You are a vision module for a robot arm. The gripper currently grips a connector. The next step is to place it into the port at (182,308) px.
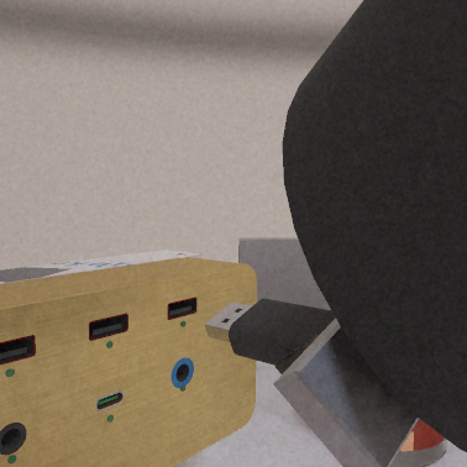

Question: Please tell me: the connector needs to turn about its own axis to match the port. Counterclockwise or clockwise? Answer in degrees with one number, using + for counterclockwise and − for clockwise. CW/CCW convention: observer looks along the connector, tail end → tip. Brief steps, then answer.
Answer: Across its tip, its midline runs from (218, 312) to (222, 325)
Matched to the port, that would run from (220, 311) to (220, 326)
So it's rolled about 23° counterclockwise
Answer: -23
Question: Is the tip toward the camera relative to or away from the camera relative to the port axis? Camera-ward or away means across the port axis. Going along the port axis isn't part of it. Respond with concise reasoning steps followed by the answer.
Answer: Tip at (220, 318), port at (182, 308)
Gap along the axis ≈ 23.6 mm
Pushed straight in, it lands at (163, 307)
Its miss has a component of 18.8 px toward the camera
Scale that way ≈ 2.29 px/mm
Offset = 18.8 / 2.29 = 8.2 mm
Answer: Toward
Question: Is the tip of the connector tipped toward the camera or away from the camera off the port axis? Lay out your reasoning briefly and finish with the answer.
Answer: If it were straight, the connector would be seen about 49° from end-on
It's seen about 46° from end-on
Its tail end leans 49 - 46 = 3° toward the camera, so its tip points away from the camera
Answer: Away
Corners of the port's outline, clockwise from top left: (168, 304), (196, 297), (196, 311), (168, 319)
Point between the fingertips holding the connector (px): (312, 343)
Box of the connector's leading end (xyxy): [203, 301, 235, 337]
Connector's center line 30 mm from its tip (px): (301, 337)
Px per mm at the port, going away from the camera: 2.2
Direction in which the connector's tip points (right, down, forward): [-0.82, -0.06, 0.58]
